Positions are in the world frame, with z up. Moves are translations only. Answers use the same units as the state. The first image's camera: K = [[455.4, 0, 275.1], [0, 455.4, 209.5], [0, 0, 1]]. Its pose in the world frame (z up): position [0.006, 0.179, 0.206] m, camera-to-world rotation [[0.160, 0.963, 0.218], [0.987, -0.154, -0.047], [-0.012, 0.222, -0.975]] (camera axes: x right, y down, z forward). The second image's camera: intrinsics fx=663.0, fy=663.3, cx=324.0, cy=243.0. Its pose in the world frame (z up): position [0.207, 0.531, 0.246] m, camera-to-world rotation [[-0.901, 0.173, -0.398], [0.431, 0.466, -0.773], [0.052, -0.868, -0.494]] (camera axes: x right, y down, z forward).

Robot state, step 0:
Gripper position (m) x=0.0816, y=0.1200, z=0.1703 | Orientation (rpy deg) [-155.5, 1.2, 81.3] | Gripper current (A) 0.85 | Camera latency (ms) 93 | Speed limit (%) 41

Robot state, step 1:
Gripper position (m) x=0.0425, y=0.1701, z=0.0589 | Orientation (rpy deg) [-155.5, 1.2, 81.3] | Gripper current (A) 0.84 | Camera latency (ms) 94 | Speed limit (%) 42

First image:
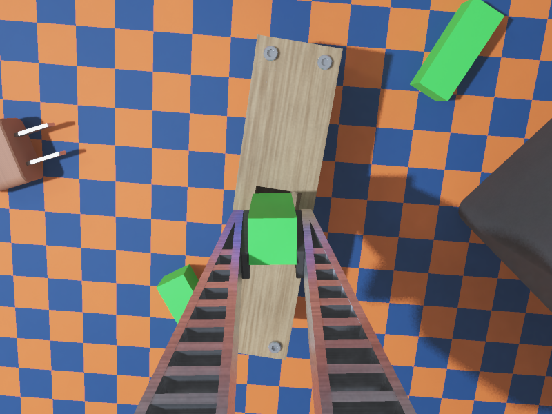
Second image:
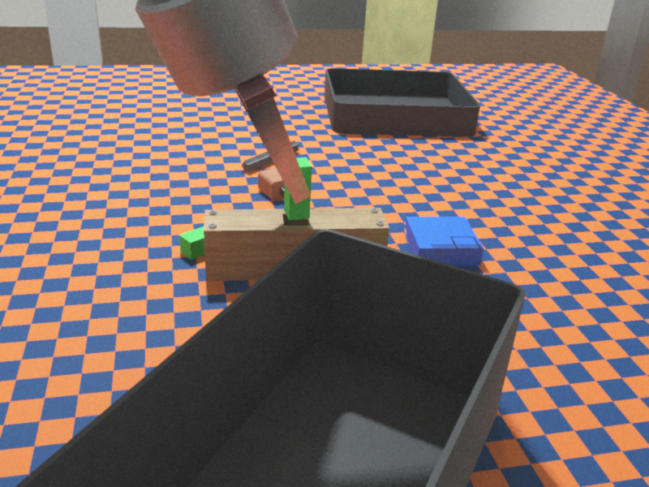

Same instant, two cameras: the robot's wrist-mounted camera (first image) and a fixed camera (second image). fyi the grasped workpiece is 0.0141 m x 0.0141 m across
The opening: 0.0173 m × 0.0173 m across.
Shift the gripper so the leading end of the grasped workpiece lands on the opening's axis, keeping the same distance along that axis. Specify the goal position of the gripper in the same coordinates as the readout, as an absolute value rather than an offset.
x=0.0433, y=0.1711, z=0.0589
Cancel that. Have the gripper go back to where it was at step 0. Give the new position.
x=0.0816, y=0.1200, z=0.1703
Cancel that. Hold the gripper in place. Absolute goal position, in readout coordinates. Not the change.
x=0.0425, y=0.1701, z=0.0589
